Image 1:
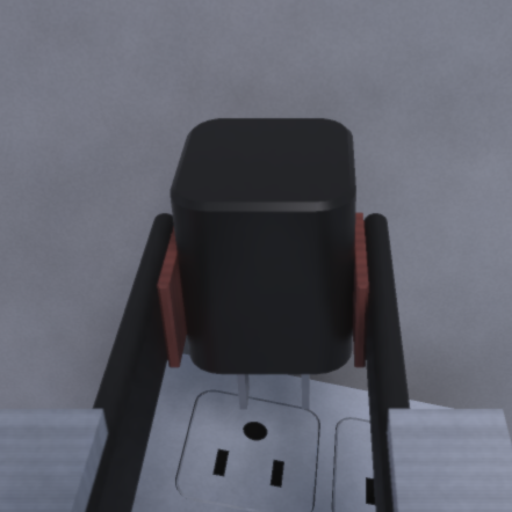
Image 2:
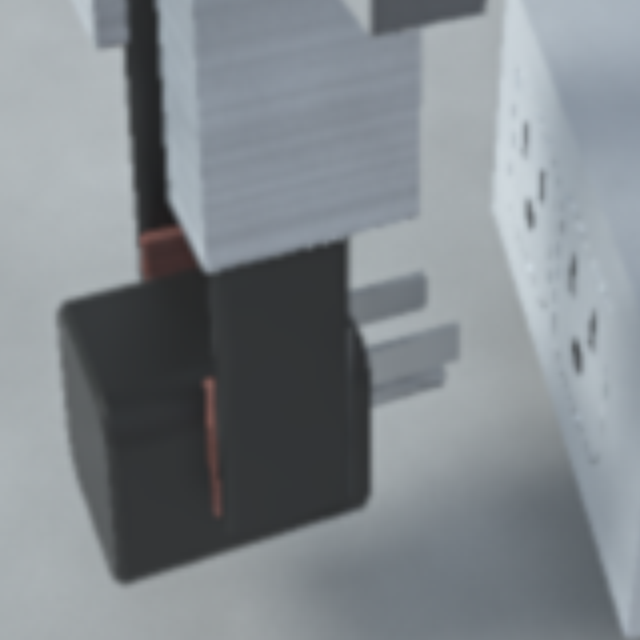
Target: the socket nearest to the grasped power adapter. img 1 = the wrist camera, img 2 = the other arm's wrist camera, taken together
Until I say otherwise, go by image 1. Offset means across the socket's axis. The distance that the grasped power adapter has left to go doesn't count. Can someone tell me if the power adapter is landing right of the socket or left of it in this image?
It's landing right of it.
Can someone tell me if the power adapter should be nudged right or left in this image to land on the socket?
It should be nudged left.
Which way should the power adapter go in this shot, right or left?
It should go left.
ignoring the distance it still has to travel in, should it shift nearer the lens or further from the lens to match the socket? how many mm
nearer the lens, 0.9 mm
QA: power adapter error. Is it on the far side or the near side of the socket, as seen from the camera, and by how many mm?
Far side, 0.9 mm
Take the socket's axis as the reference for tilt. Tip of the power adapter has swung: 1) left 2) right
2
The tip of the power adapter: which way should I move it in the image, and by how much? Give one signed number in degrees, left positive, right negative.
12.8°
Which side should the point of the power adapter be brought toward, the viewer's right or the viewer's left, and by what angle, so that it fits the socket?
The viewer's left, 12.8°
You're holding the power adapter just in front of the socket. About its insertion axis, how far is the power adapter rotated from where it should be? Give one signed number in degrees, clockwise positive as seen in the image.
-2.9°
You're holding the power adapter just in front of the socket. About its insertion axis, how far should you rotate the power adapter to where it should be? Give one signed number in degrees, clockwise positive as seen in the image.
+2.9°
